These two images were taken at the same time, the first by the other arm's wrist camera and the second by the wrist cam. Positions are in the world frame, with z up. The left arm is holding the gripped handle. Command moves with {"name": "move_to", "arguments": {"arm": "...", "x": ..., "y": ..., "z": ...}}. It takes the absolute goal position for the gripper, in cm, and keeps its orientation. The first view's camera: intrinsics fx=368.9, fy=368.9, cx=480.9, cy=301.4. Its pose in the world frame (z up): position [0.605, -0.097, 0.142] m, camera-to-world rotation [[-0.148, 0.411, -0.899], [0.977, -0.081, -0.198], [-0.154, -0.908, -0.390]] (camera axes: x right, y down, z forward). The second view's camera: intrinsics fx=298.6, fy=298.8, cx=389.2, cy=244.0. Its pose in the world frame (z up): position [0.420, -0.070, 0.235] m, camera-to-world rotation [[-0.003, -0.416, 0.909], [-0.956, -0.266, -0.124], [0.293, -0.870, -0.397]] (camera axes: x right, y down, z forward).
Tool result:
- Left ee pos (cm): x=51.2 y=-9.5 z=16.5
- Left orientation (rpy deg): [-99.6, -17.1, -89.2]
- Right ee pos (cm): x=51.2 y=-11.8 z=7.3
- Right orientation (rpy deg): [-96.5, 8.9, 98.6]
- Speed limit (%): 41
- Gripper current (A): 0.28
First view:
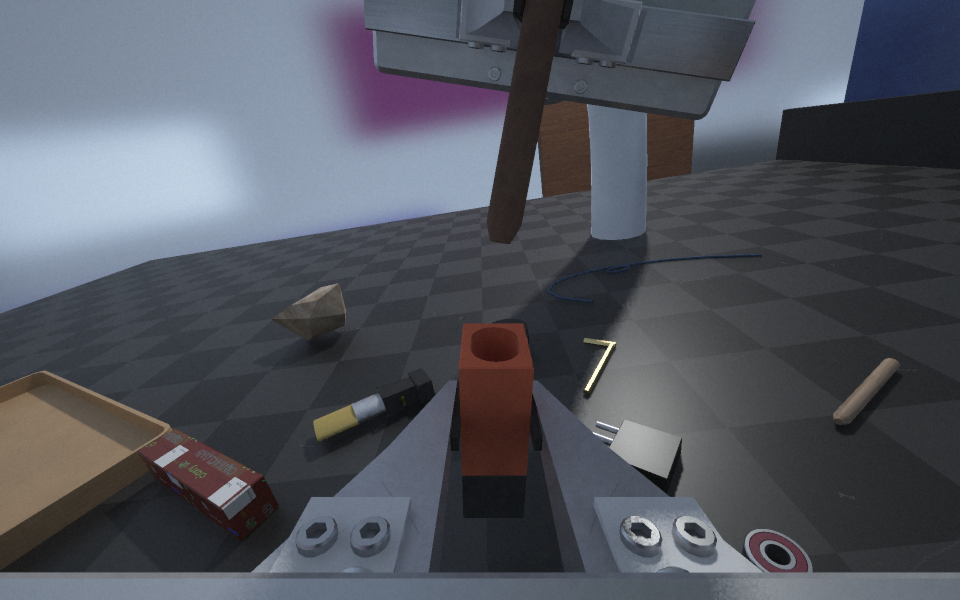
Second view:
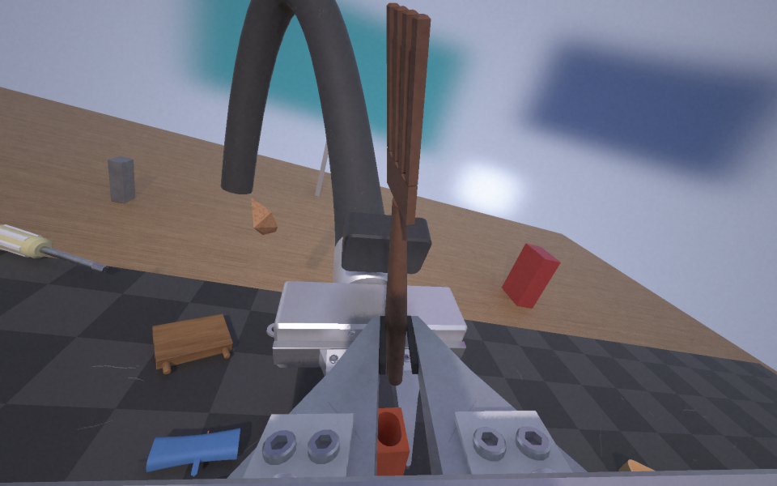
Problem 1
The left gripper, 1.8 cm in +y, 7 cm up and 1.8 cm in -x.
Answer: {"name": "move_to", "arguments": {"arm": "left", "x": 49.4, "y": -7.7, "z": 23.5}}
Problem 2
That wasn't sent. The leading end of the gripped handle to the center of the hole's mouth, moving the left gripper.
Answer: {"name": "move_to", "arguments": {"arm": "left", "x": 50.6, "y": -10.1, "z": 13.6}}
